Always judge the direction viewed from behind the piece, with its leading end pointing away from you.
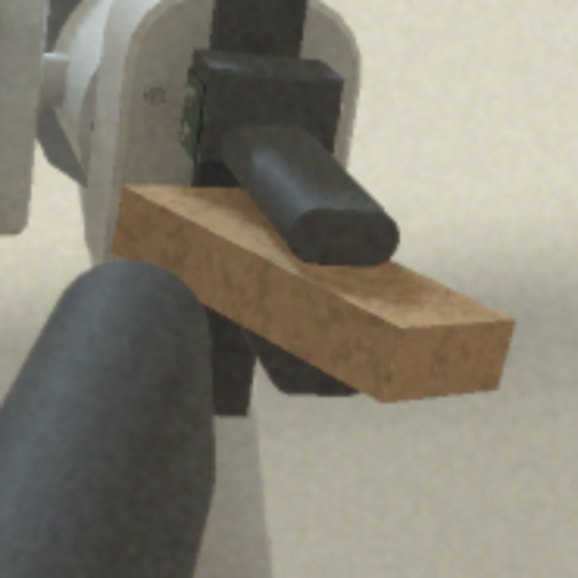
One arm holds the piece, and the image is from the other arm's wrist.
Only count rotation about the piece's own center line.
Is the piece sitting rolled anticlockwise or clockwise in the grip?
Anticlockwise

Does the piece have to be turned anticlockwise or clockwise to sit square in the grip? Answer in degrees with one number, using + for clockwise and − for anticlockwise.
5
